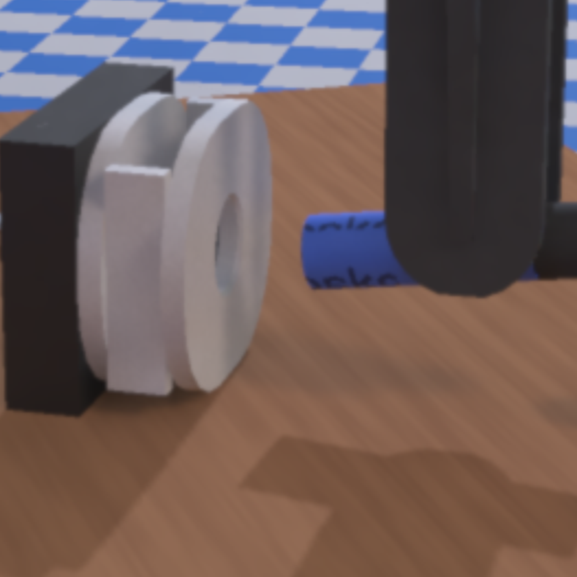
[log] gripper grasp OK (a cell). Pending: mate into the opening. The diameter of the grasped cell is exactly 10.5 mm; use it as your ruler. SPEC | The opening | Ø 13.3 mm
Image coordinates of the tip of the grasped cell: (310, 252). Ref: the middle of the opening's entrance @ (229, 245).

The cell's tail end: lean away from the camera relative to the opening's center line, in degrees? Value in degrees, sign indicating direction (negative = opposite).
-4

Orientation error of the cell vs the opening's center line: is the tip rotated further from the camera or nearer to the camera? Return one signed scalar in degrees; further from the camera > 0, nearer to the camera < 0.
+4

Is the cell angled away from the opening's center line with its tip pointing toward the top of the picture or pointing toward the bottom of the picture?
down
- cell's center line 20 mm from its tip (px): (450, 246)
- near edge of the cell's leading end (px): (299, 251)
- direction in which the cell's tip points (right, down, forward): [-0.95, 0.03, 0.32]
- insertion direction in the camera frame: [-0.96, -0.10, 0.25]
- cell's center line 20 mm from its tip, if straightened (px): (451, 265)
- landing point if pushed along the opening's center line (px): (229, 245)
